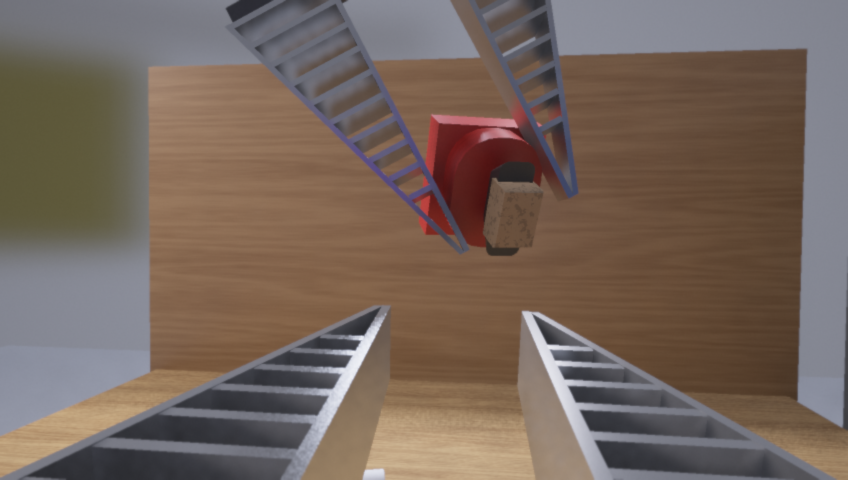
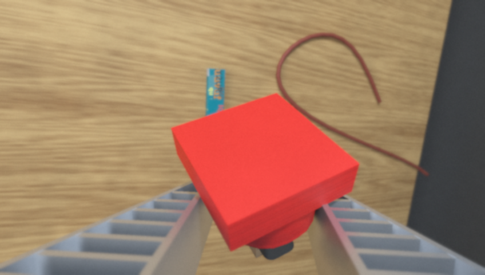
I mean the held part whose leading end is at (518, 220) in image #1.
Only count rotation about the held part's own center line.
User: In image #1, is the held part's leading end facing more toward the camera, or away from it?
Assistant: toward
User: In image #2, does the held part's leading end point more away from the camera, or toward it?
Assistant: away
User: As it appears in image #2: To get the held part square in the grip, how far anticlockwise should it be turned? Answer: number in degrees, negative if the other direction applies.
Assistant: -32
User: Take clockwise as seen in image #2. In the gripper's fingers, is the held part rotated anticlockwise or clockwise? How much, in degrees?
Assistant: anticlockwise, 32°
